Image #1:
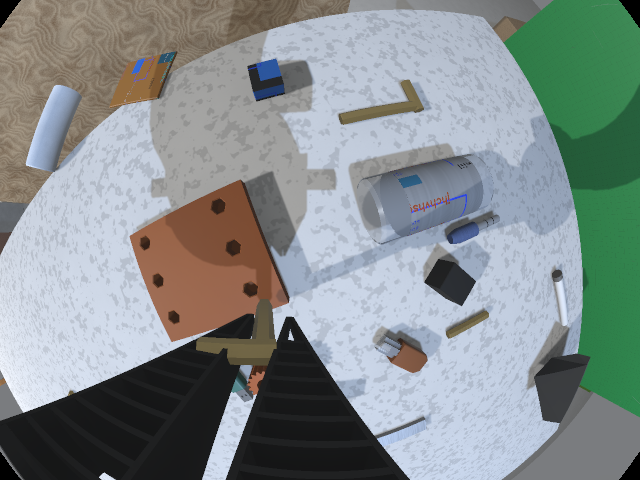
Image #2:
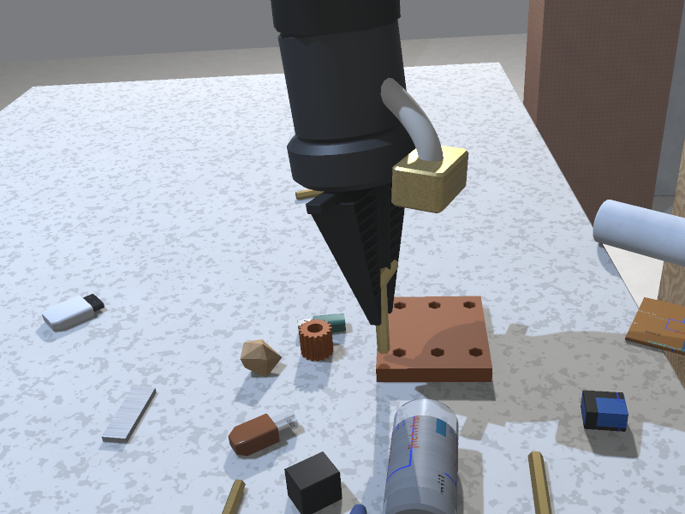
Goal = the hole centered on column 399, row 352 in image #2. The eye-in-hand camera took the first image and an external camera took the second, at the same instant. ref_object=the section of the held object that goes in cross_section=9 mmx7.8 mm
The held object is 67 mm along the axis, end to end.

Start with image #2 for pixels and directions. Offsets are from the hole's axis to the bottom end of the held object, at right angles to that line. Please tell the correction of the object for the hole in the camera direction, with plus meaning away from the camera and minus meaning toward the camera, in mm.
+5 mm

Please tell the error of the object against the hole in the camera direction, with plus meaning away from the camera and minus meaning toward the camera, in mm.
-5 mm

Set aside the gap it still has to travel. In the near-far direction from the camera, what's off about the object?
It's too near the camera.

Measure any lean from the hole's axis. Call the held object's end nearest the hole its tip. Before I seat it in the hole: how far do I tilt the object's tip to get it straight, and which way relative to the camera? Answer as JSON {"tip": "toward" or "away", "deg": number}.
{"tip": "toward", "deg": 8}

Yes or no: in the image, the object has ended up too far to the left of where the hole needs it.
Yes

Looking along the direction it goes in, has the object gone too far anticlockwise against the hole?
No

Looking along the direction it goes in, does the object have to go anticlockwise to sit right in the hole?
Yes
